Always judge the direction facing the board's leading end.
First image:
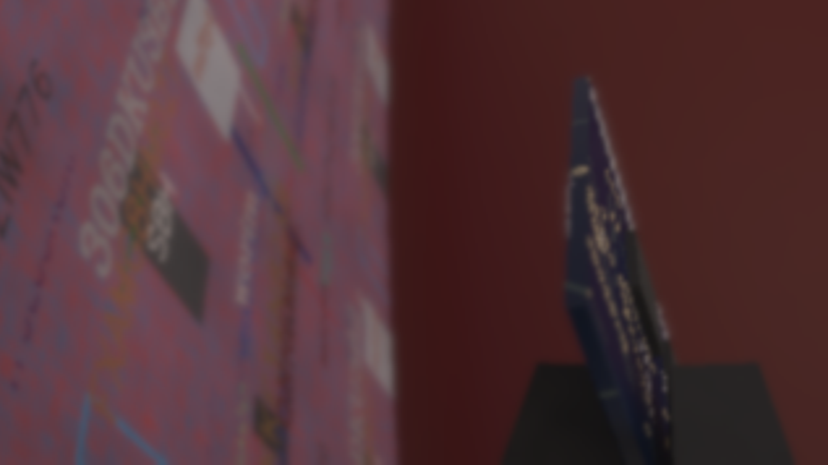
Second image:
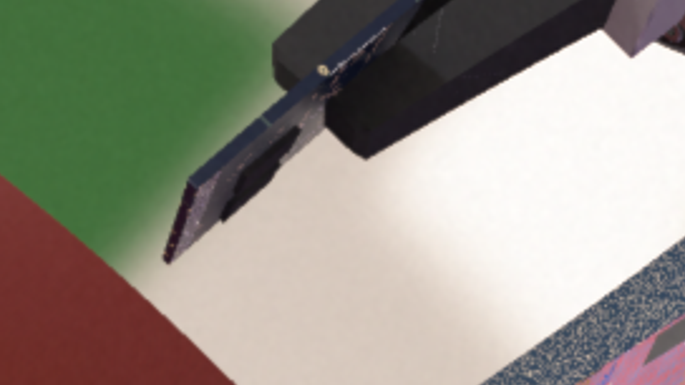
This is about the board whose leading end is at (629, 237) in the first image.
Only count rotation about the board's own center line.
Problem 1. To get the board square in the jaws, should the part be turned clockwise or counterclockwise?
Counterclockwise
